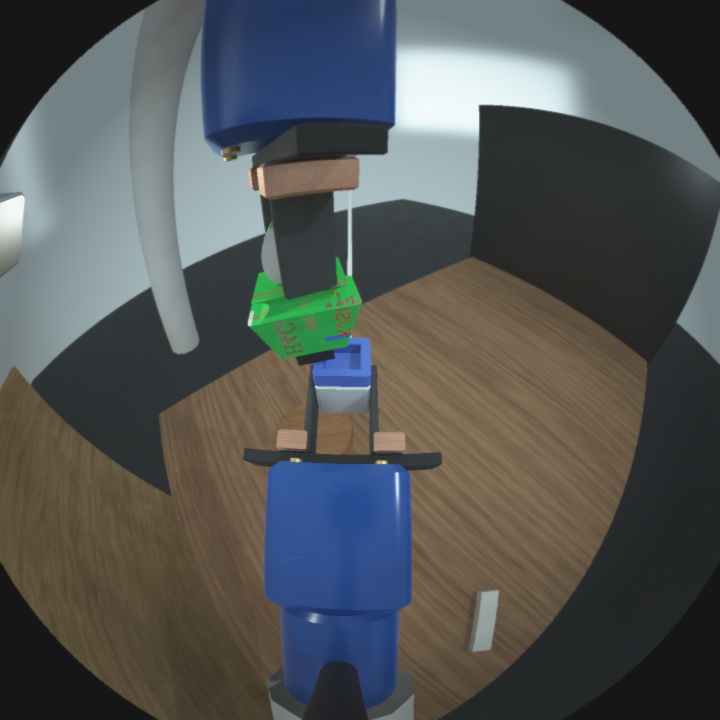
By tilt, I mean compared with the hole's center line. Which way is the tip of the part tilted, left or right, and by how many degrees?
Right, 4 degrees
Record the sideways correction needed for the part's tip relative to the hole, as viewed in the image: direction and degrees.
Left, 4°
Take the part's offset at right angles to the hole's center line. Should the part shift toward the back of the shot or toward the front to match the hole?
Toward the front
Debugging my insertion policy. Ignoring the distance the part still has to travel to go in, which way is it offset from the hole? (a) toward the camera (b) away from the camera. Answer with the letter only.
b
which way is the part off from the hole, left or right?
left
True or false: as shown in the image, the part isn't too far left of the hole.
False
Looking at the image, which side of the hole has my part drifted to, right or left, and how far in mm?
Left, 13 mm
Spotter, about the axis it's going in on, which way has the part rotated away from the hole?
Counterclockwise
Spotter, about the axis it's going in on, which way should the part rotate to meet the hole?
Clockwise
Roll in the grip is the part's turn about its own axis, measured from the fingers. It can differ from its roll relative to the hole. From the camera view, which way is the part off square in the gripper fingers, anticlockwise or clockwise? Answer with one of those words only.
clockwise
